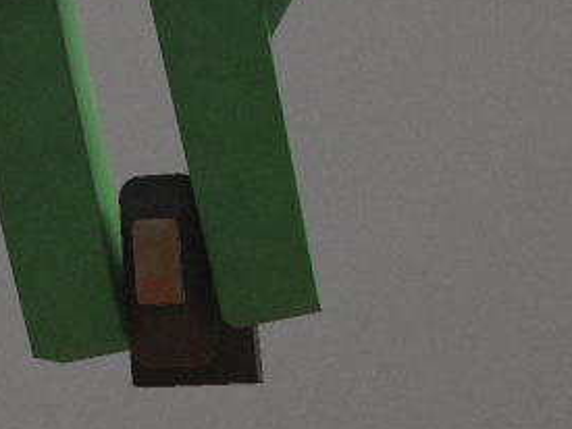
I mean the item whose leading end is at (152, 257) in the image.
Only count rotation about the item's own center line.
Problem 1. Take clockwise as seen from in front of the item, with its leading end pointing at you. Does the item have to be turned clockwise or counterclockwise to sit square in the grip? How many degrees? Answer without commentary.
8° counterclockwise

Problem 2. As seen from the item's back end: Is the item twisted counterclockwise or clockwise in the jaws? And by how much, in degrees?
8° counterclockwise

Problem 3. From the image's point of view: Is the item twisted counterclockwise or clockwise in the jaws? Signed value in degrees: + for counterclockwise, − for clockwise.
-8

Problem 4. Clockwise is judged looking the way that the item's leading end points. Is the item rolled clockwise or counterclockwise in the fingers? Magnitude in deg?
8° counterclockwise
